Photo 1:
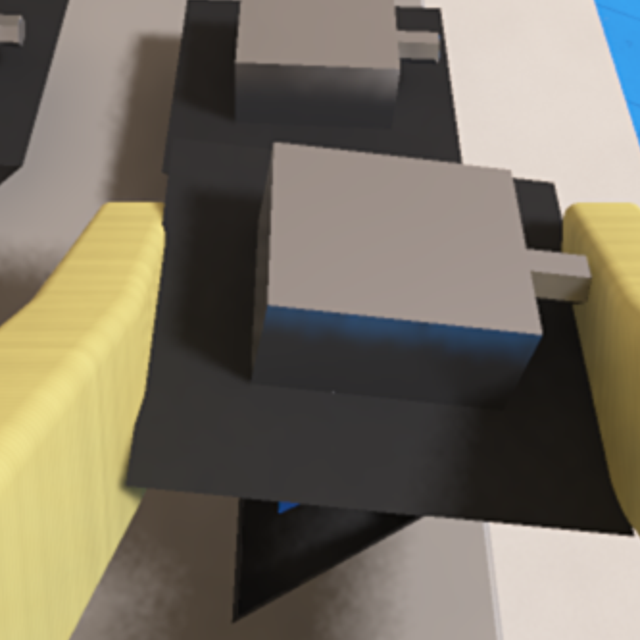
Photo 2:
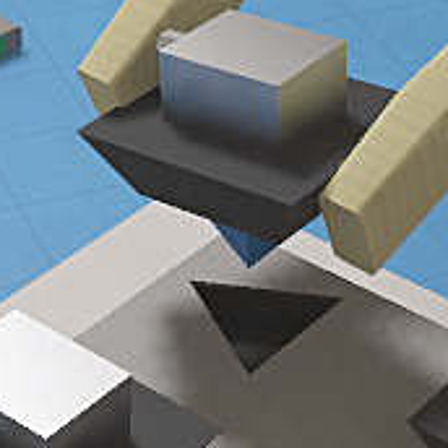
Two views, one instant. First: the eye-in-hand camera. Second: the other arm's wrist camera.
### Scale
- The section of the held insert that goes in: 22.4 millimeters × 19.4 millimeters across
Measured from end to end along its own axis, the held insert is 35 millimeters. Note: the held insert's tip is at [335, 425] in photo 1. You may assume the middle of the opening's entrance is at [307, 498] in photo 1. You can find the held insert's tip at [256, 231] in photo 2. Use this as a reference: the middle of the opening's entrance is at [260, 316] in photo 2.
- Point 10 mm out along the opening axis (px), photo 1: [311, 459]
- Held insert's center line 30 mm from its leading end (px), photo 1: [387, 266]
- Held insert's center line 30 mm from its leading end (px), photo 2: [252, 75]
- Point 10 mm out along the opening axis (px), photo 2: [264, 273]
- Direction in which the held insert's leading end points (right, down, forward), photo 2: [0.08, 0.77, 0.63]
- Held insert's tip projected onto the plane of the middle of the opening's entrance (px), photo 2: [250, 311]
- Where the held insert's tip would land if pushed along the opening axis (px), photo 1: [326, 499]

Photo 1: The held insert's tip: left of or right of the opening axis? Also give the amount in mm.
Right, 2.4 mm

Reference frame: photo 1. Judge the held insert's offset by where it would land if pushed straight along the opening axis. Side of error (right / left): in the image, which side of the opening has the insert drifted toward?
Right

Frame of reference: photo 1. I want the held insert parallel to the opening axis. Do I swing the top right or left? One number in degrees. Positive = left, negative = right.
6.1

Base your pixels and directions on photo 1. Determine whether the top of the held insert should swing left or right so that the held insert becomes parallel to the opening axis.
Left

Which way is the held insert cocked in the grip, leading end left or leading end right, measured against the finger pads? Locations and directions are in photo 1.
Left
